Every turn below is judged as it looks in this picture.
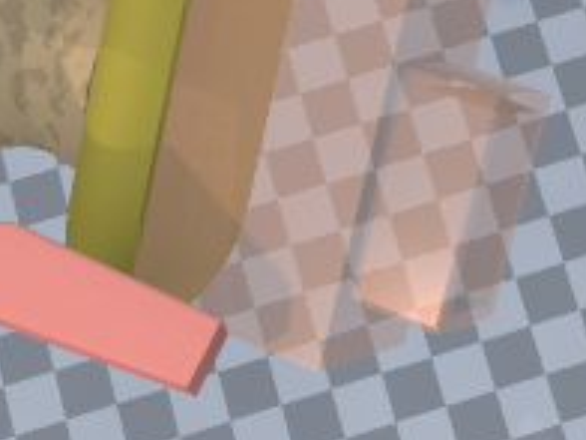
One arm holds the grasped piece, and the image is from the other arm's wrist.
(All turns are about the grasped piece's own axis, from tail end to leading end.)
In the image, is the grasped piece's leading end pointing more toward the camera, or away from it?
Toward

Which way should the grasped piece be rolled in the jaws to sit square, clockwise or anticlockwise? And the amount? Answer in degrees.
Clockwise, 27°
